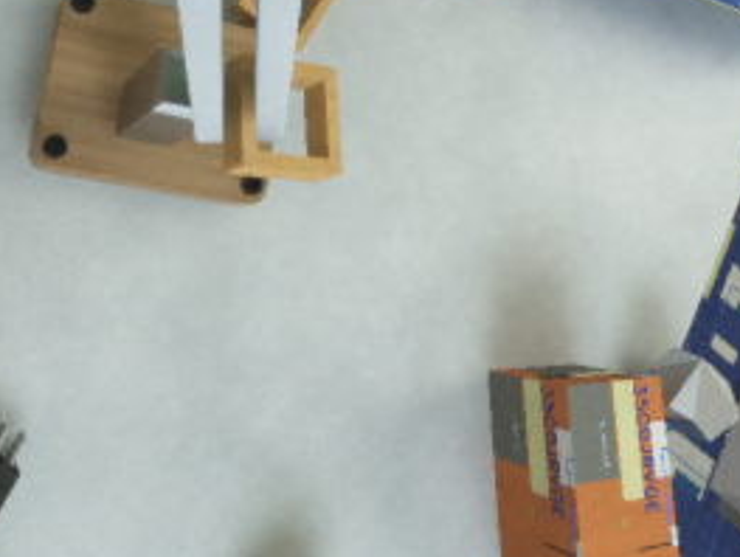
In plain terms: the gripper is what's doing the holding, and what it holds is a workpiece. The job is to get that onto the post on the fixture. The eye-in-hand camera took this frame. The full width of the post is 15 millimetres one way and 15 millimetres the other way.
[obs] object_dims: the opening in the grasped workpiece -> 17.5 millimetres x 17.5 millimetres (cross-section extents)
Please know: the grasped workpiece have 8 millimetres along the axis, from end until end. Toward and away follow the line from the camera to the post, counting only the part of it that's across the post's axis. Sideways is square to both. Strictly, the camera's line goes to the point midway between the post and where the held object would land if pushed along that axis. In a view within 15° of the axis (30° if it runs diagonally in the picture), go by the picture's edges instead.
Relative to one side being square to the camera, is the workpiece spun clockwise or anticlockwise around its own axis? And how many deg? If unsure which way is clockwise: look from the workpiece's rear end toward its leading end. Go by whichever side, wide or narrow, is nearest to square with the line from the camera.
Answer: clockwise, 29°

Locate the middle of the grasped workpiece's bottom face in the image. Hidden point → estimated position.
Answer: (271, 124)

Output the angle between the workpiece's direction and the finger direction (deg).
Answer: 36°

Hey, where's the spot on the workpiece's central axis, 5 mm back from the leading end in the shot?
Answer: (283, 118)

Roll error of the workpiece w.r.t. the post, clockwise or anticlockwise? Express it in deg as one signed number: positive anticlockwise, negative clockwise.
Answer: 7

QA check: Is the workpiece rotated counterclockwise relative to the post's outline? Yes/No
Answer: Yes

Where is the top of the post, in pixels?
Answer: (191, 83)

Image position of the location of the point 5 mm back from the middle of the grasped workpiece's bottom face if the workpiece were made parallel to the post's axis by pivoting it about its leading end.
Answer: (280, 120)

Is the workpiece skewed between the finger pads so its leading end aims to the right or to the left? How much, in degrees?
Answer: left, 29°

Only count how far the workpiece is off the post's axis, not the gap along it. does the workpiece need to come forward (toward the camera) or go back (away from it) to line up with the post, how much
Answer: forward, 7.6 mm

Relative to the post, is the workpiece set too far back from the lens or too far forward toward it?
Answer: Too far back from the lens, 7.6 mm.

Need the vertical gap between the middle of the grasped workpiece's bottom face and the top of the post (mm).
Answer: 11.1 mm

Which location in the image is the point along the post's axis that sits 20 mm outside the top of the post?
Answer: (220, 63)

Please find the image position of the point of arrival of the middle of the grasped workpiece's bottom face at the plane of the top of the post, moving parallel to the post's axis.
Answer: (252, 132)

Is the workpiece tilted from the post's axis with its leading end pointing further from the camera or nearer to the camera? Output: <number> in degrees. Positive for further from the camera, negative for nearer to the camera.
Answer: -10

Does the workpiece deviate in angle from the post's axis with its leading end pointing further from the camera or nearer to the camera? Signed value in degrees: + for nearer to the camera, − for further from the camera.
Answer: 10

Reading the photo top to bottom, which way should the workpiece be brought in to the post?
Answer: Toward the top

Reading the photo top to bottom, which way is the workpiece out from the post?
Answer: Toward the bottom
